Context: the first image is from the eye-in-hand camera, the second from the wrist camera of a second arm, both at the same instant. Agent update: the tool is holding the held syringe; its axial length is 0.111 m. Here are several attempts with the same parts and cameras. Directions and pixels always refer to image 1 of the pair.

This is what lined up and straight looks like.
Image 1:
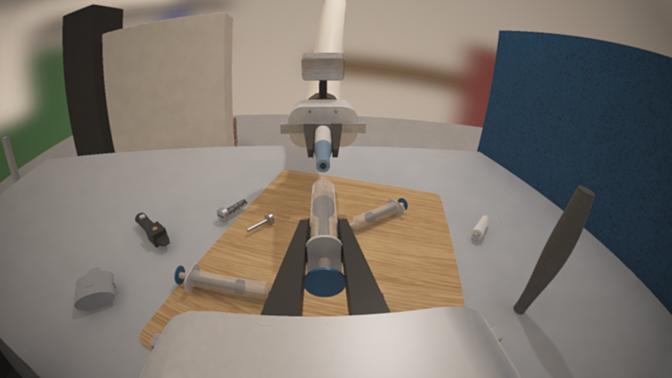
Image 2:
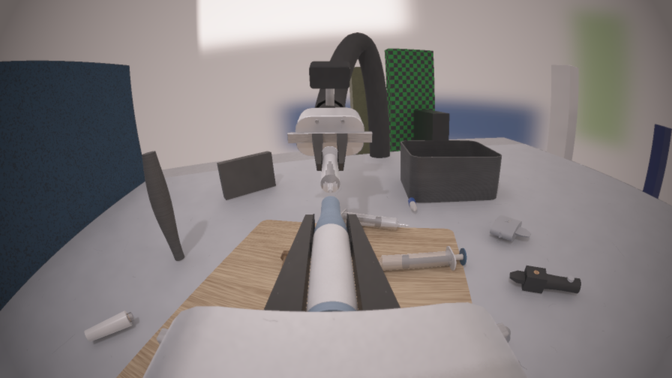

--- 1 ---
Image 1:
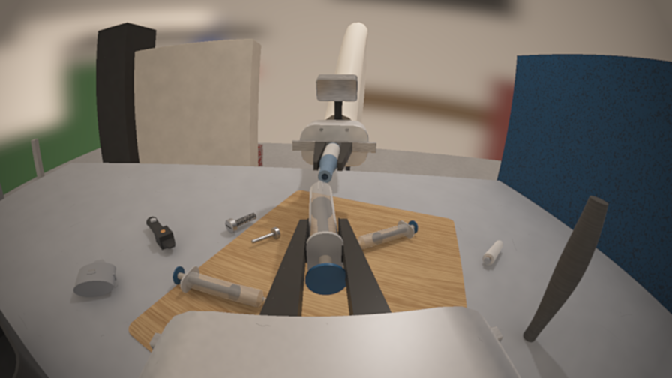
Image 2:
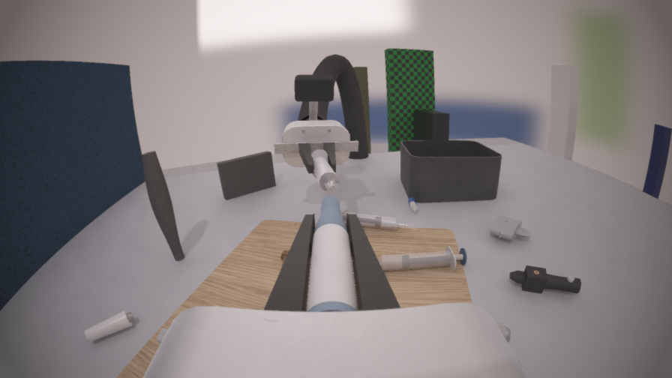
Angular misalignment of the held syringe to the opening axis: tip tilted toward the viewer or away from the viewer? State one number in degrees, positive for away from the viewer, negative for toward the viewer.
-2

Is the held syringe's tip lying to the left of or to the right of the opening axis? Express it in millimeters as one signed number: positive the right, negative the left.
-2
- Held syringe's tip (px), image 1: (320, 182)
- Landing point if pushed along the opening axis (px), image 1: (323, 173)

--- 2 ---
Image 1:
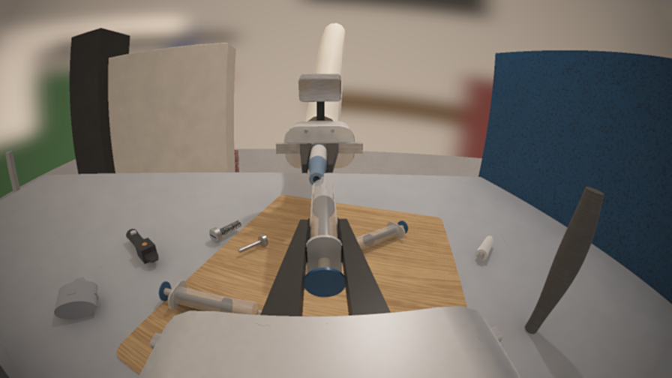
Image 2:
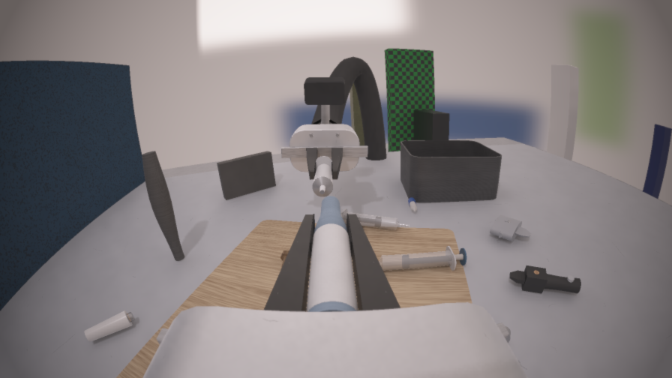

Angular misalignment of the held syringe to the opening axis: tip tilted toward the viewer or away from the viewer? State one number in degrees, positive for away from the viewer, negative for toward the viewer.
-8

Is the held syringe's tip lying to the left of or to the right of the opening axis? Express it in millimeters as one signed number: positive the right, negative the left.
6
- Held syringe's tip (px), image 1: (323, 178)
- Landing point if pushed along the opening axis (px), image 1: (323, 174)

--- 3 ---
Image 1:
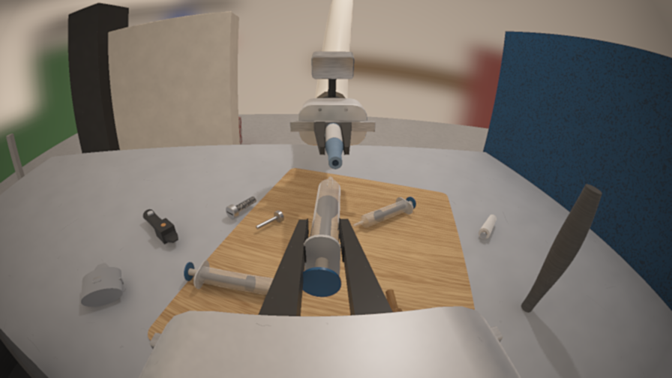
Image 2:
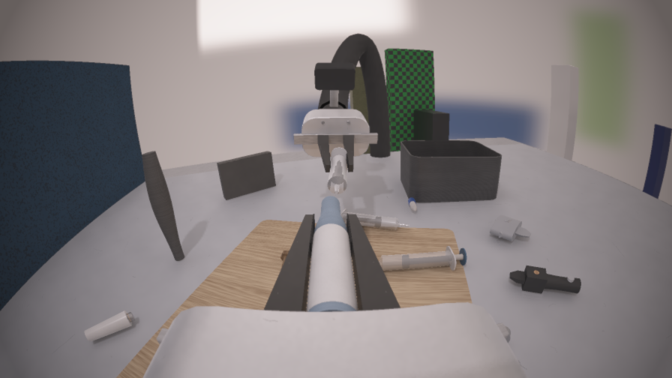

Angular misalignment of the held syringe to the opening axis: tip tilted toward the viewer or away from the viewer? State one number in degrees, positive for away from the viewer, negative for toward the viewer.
0

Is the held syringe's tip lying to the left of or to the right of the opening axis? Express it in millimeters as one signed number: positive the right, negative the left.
-5
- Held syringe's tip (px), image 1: (330, 178)
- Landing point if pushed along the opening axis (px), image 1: (330, 165)

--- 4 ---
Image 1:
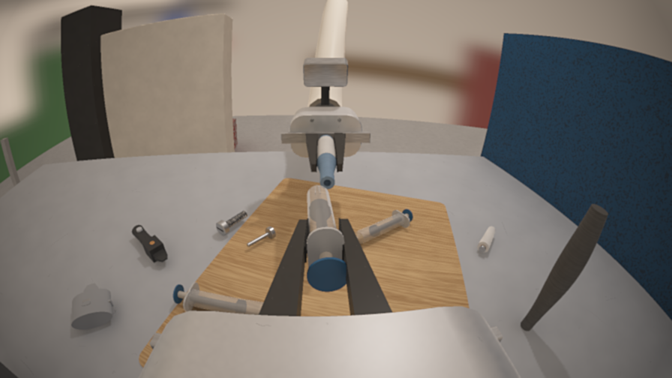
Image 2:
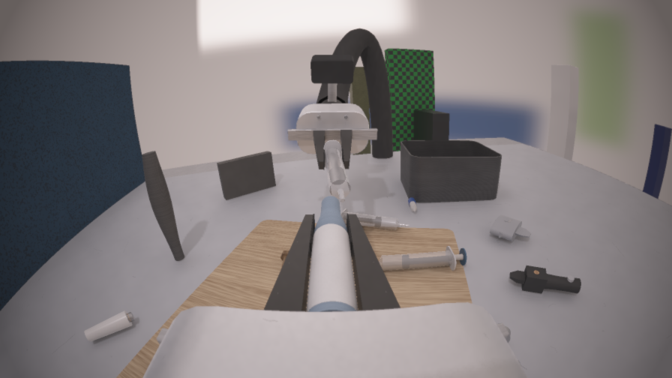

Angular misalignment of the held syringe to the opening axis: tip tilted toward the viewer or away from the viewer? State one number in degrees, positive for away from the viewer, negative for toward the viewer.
6

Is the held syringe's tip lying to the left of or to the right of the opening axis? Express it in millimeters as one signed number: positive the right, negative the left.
-9
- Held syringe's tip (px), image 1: (316, 186)
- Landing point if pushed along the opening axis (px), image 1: (317, 183)

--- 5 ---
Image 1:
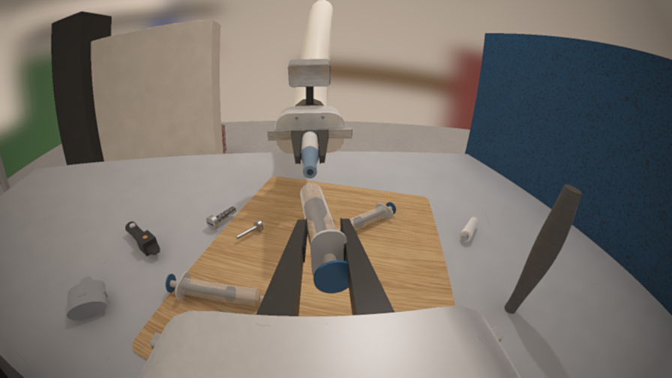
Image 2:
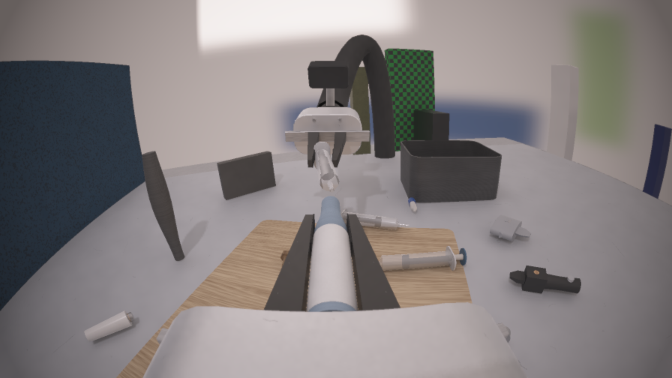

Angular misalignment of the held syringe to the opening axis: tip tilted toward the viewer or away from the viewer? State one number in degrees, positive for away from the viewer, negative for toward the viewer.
3

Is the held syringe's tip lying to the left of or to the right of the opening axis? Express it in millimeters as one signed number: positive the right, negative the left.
-1
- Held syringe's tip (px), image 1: (308, 184)
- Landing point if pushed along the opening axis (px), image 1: (308, 171)
